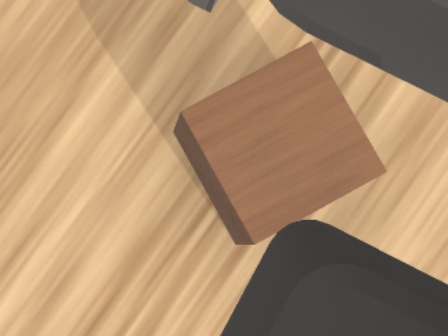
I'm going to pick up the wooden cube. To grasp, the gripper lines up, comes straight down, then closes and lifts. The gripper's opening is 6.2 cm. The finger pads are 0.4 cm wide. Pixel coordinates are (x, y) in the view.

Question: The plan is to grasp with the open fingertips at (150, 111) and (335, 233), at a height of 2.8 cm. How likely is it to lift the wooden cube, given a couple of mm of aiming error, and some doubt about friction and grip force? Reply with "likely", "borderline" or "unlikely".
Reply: borderline
